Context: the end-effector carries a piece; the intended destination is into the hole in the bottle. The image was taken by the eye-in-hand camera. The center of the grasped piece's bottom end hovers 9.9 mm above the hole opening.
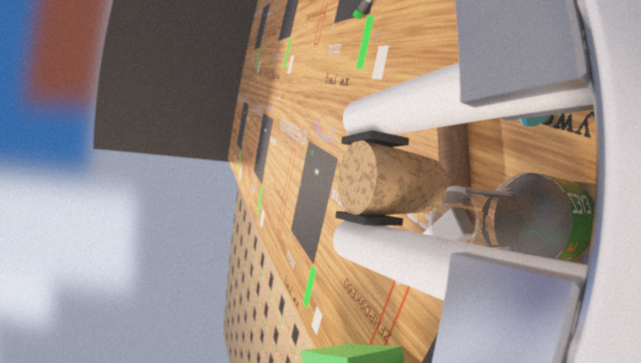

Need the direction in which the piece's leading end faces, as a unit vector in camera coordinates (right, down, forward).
[0.91, 0.08, 0.41]
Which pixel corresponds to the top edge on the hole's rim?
(454, 189)
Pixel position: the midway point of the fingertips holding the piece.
(356, 179)
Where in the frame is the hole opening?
(452, 220)
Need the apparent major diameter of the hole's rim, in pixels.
61
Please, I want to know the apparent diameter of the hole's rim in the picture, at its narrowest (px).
44
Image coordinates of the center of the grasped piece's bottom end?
(427, 185)
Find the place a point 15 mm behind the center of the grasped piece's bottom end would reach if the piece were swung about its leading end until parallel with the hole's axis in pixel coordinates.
(390, 181)
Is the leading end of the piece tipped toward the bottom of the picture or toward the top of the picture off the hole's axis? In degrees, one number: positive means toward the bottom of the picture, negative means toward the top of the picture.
0.0
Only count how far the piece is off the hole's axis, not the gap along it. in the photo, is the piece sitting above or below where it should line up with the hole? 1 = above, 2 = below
1
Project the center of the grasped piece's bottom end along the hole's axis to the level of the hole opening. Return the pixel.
(448, 187)
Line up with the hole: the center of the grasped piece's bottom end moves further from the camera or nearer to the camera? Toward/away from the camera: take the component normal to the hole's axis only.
Nearer
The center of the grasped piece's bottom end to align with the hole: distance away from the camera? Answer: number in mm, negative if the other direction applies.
-2.5
